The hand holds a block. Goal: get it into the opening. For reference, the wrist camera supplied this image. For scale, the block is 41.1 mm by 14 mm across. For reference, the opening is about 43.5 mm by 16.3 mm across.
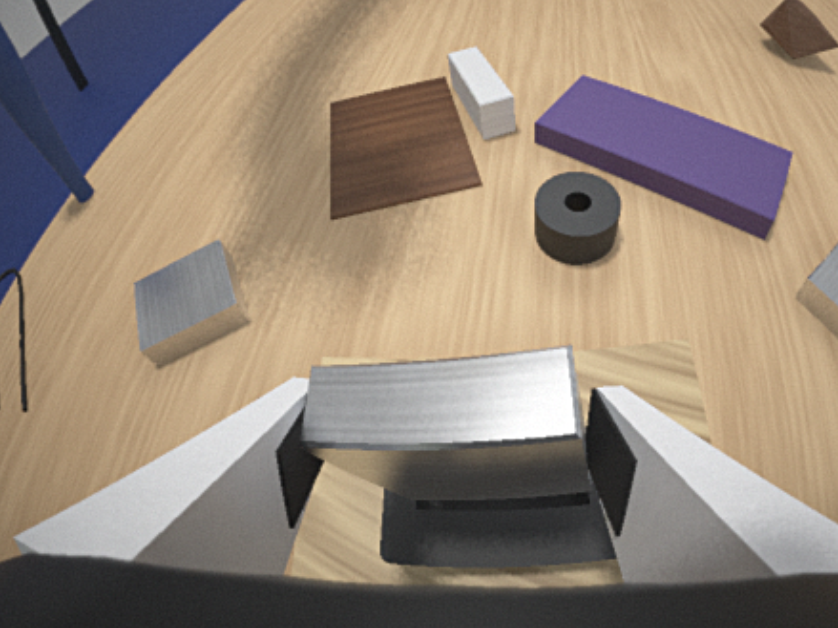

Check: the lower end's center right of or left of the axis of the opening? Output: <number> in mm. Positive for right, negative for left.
0.0
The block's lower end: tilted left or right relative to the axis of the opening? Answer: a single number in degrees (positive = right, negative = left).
8
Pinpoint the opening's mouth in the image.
[501, 480]
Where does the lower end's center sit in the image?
[499, 470]
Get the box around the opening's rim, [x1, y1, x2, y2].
[415, 445, 589, 509]
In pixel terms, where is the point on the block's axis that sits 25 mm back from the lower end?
[472, 446]
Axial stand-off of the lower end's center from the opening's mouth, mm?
Hard to tell from nearly end-on: about 5 to 19 mm. A side view would help.
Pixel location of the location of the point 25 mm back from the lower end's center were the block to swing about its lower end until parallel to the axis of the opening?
[491, 445]
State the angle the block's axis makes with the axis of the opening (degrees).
8
